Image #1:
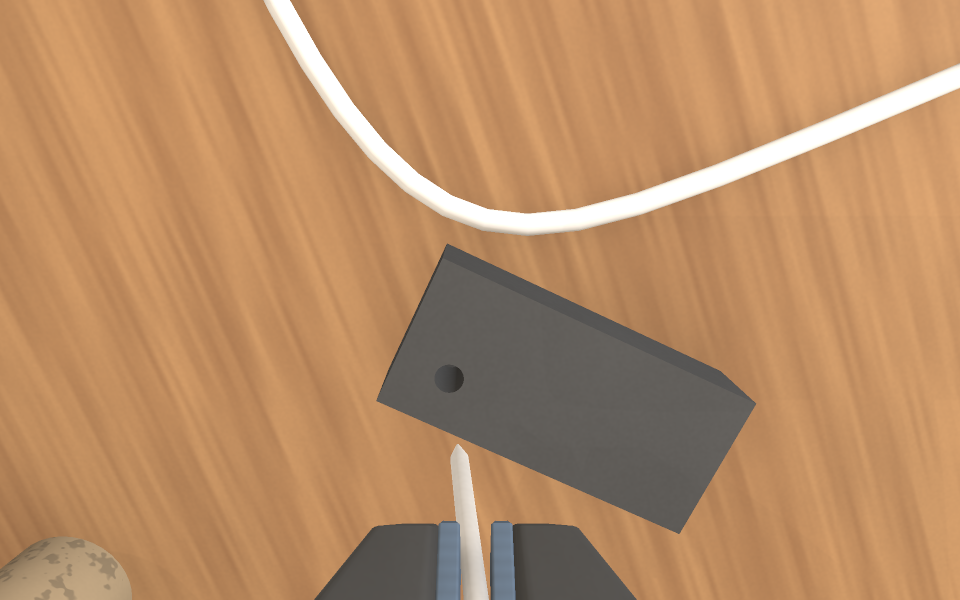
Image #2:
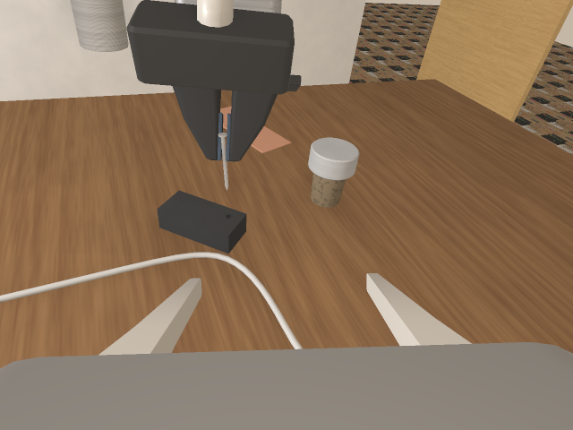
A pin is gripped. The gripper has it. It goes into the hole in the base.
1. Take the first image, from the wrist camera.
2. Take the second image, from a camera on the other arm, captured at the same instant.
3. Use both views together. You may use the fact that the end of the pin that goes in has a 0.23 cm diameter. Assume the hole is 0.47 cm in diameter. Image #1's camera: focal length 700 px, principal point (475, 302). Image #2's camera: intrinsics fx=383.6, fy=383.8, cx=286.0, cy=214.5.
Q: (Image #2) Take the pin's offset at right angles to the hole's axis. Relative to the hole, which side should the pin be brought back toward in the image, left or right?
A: Right
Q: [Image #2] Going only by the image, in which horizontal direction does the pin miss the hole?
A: Leftward
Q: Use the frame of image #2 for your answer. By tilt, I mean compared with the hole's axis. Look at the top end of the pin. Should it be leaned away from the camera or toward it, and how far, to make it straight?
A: Toward the camera, 5 degrees
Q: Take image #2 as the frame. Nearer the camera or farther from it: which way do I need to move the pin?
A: Nearer the camera.
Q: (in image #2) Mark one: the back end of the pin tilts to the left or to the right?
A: left
